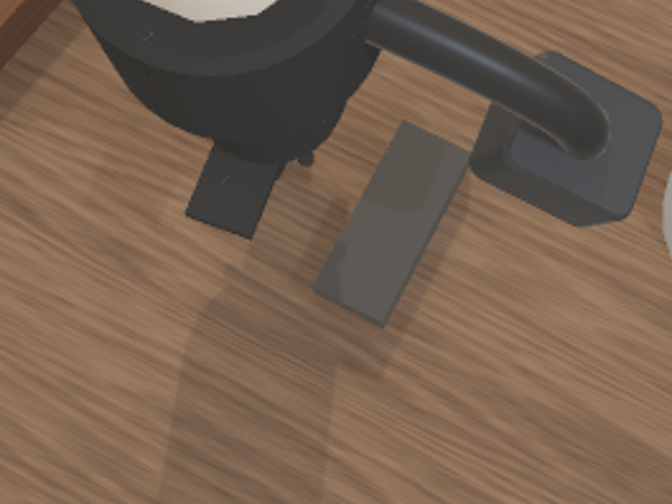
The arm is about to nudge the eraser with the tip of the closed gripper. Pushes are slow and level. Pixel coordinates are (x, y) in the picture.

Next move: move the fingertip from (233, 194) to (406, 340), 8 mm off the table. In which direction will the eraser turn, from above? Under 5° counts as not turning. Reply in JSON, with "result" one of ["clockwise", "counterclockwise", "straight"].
{"result": "counterclockwise"}
